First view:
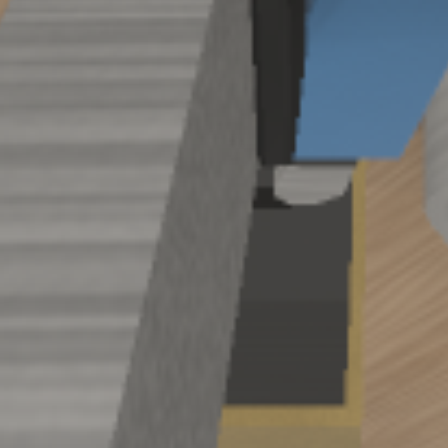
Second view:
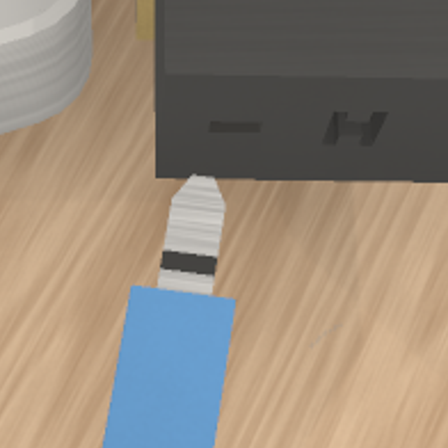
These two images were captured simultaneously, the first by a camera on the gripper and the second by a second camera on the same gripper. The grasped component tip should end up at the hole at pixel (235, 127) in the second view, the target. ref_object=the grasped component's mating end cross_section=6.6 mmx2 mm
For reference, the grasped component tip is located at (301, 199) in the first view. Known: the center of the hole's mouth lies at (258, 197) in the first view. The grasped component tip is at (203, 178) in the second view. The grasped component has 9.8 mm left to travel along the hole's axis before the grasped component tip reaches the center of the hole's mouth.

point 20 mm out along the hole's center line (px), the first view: (251, 117)
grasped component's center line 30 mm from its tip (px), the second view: (165, 405)
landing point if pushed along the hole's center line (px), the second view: (201, 108)
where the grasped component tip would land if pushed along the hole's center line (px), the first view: (302, 235)
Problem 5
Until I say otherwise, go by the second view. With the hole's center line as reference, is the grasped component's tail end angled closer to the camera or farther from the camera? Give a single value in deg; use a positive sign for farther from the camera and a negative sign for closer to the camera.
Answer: -1
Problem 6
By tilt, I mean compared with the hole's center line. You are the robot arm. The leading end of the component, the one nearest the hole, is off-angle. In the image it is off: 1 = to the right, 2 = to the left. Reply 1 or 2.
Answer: 1
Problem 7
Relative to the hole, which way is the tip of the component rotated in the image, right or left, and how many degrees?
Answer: Right, 9 degrees
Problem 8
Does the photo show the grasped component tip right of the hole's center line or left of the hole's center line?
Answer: left
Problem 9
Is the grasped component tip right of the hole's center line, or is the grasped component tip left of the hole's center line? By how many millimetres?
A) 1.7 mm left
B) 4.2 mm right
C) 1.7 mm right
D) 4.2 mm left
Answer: D
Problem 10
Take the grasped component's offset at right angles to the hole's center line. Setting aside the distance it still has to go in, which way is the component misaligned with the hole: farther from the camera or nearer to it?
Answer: Nearer
